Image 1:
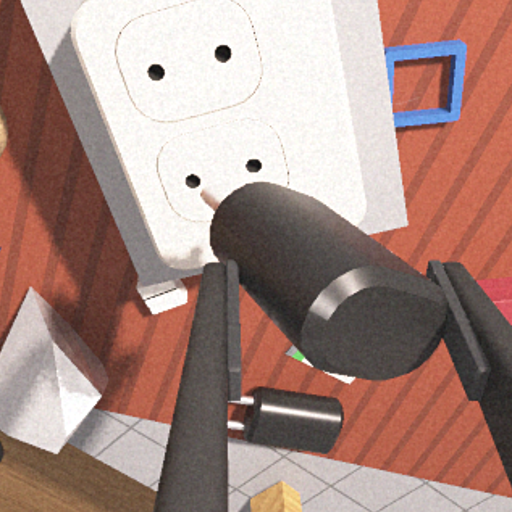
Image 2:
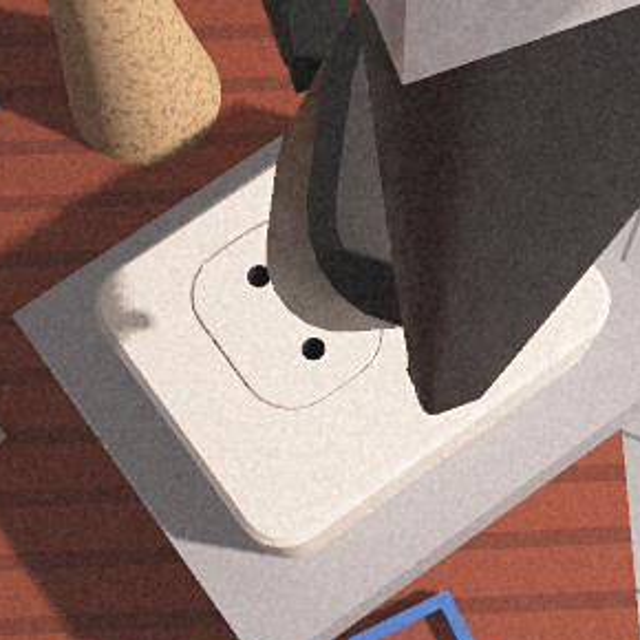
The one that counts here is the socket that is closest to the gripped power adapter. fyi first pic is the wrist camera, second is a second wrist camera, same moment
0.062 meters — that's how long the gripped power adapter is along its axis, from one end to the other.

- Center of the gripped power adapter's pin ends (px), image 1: (239, 203)
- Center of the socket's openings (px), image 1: (223, 173)
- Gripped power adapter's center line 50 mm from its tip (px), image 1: (348, 300)
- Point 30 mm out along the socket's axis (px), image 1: (224, 224)
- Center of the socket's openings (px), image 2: (286, 312)
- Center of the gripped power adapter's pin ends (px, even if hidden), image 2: (325, 232)
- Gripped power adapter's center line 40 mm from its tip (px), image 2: (378, 192)
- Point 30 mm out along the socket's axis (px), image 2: (268, 244)
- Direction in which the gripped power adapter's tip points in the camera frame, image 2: [-0.22, -0.18, 0.96]
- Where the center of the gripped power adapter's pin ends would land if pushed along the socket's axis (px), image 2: (335, 313)
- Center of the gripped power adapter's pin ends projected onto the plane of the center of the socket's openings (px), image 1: (235, 145)
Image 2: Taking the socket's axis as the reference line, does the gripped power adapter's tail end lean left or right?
Right
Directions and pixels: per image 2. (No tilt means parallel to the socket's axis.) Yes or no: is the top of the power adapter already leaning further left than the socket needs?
no
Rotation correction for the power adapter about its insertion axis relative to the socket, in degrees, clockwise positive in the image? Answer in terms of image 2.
-43
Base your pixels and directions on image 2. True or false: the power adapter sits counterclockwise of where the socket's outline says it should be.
False.
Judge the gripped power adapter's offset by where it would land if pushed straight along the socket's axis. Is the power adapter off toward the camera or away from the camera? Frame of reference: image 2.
toward the camera
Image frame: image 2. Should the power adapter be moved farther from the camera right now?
Yes
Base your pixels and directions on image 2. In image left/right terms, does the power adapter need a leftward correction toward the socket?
Yes
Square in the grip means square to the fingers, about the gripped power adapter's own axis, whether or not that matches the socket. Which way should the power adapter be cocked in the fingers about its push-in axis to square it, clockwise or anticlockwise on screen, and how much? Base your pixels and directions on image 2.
anticlockwise, 26°
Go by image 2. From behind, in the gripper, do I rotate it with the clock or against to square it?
against
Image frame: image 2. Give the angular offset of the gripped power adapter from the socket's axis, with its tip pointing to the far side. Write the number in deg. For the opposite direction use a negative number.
22
